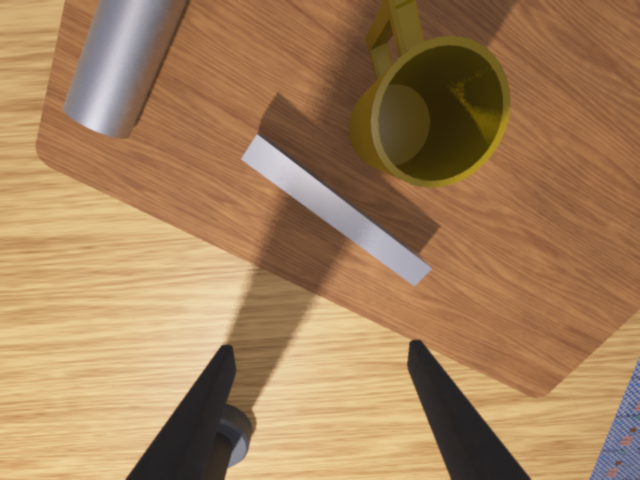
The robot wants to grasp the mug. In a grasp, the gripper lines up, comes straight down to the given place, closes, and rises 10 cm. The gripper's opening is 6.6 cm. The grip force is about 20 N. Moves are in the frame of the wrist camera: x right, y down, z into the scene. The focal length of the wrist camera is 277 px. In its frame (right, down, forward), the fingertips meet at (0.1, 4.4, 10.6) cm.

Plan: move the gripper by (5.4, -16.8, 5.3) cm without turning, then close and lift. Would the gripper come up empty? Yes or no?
No

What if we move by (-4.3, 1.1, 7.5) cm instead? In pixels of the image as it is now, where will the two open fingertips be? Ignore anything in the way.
(203, 326) and (304, 323)

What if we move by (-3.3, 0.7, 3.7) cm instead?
(192, 340) and (321, 336)

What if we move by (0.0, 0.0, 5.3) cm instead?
(263, 318) and (378, 315)

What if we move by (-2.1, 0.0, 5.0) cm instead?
(224, 319) and (341, 316)
